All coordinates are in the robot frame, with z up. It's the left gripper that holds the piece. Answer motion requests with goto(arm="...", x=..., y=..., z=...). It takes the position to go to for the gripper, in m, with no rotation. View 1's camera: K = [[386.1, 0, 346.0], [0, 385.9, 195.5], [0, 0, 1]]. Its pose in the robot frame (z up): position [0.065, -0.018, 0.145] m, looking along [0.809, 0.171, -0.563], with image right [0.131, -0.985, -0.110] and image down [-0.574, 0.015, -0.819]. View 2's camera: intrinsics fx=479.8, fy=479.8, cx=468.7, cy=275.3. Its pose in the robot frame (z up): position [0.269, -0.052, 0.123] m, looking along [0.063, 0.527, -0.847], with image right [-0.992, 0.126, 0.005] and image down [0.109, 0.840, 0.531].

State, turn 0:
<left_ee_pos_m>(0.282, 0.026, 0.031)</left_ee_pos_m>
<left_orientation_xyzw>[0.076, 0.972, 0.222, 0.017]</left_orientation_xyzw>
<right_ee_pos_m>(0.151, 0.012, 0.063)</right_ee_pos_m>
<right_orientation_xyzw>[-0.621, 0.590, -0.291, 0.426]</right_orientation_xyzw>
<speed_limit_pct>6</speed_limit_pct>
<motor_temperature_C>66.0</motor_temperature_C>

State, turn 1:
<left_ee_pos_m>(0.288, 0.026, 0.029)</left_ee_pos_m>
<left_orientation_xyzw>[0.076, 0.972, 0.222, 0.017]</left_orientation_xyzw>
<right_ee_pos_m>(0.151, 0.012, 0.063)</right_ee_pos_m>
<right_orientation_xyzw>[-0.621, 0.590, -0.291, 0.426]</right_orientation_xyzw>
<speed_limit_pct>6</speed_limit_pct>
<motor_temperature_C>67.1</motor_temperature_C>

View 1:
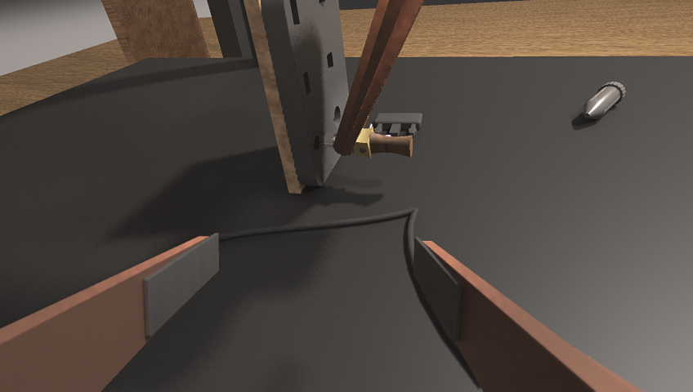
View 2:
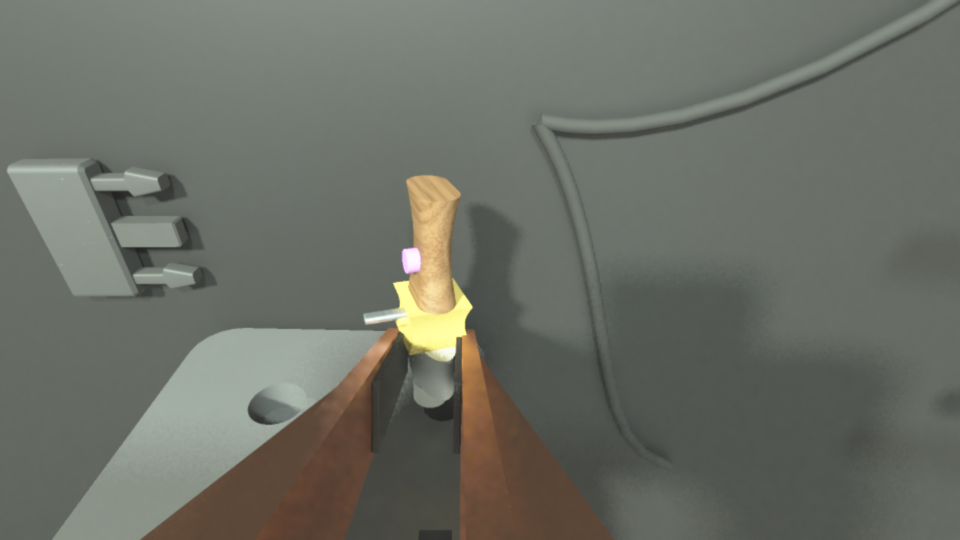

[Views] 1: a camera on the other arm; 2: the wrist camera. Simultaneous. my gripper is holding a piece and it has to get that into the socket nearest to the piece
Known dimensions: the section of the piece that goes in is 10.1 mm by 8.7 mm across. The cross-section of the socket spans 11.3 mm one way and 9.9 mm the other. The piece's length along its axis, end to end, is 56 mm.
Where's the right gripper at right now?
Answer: (0.151, 0.012, 0.063)
